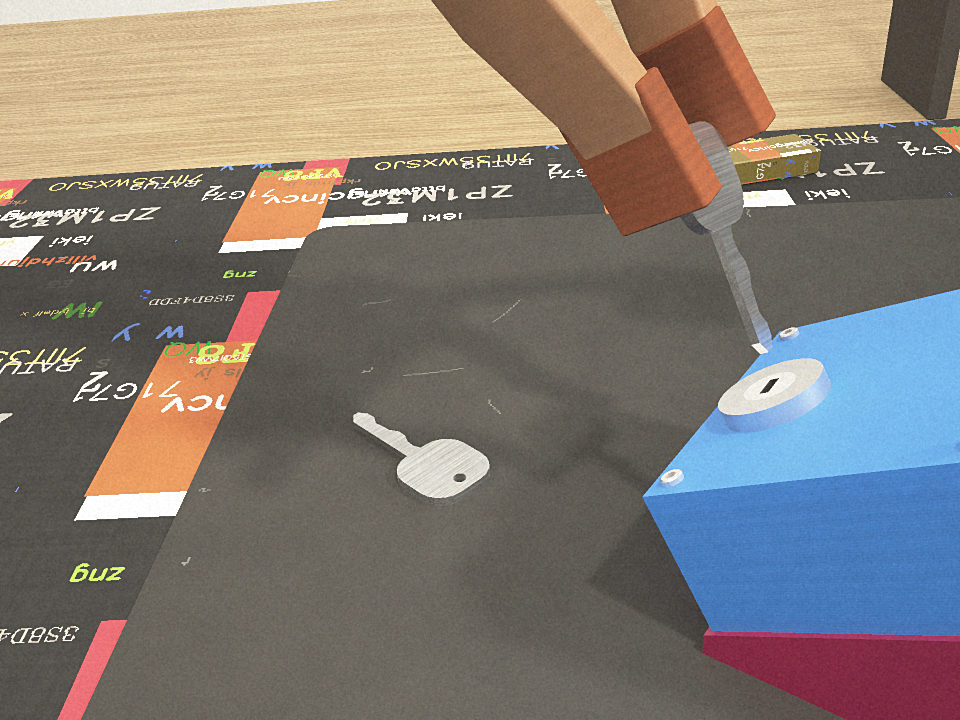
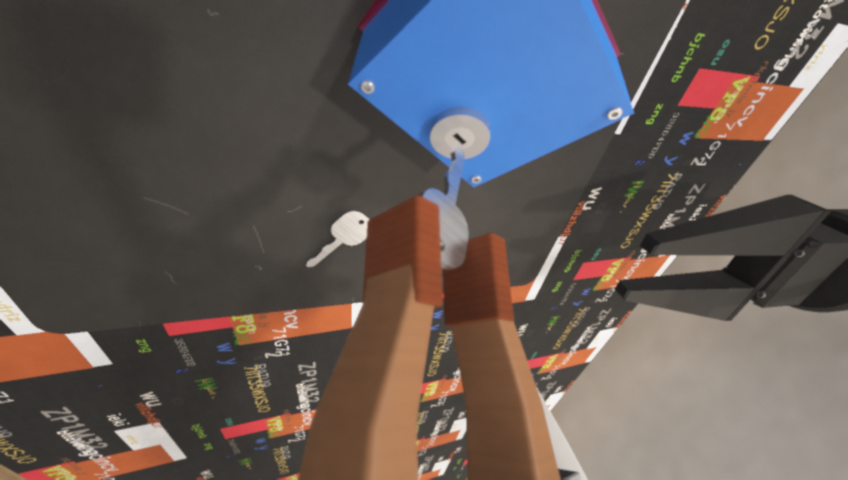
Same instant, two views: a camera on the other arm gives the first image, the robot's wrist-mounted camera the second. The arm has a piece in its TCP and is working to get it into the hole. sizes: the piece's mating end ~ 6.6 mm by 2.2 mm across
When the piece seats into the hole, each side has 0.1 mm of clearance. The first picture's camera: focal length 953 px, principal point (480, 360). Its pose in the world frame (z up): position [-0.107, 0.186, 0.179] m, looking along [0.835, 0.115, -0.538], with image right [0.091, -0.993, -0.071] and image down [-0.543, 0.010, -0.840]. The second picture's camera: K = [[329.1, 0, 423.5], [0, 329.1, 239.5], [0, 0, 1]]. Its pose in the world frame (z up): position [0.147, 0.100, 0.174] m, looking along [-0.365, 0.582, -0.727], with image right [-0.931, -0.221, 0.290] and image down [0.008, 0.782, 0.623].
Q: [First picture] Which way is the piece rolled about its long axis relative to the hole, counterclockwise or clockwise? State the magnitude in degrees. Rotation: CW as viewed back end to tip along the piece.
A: 0°
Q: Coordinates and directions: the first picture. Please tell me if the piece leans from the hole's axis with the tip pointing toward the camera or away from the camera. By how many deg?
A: Toward, 8°
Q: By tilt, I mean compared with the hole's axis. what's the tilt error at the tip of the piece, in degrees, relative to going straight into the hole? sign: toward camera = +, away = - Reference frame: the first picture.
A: +8°
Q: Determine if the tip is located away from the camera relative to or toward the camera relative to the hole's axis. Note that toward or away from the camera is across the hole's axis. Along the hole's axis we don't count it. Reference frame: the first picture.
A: Away
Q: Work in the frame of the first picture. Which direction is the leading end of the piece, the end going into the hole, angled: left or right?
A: left
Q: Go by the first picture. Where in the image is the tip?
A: (766, 351)
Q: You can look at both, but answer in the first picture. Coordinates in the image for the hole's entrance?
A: (769, 386)
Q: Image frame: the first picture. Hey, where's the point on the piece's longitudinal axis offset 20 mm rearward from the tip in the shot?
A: (736, 270)
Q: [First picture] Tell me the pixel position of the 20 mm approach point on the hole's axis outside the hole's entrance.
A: (733, 311)
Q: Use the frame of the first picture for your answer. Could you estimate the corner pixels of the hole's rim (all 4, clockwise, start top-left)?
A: (770, 379), (779, 378), (768, 392), (758, 394)
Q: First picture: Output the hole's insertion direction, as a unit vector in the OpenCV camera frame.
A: [0.47, 0.86, 0.20]
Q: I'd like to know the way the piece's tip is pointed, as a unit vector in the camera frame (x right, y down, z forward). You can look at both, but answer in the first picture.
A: [0.36, 0.93, 0.09]
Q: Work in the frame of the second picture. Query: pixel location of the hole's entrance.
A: (459, 138)
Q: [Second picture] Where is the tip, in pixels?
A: (458, 147)
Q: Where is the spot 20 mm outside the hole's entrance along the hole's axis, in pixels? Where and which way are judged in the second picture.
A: (458, 175)
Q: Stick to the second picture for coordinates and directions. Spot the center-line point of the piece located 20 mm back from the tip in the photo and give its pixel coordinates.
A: (451, 181)
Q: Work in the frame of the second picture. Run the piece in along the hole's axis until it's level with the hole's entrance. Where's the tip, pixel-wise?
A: (459, 133)
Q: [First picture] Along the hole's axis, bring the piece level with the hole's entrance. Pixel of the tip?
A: (779, 379)
